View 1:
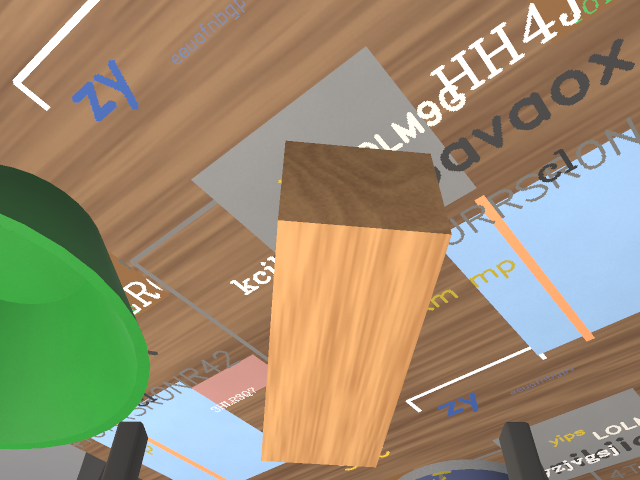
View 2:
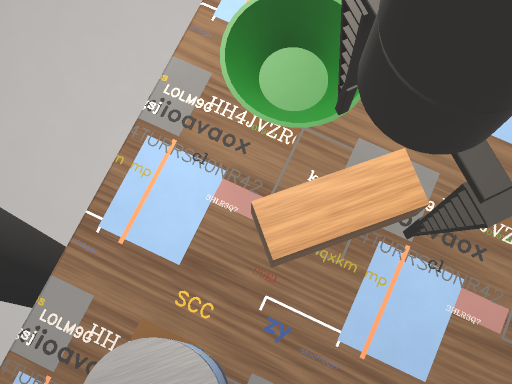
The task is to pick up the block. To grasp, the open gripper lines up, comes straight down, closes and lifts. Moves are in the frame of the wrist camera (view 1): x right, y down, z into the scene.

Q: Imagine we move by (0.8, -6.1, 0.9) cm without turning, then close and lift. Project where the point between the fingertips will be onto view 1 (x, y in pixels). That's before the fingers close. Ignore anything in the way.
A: (353, 174)

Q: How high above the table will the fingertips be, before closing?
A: 2.3 cm

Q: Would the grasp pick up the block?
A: No

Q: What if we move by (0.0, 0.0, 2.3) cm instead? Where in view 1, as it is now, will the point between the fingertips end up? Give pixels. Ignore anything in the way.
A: (322, 402)

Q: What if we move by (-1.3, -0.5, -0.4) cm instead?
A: (265, 411)
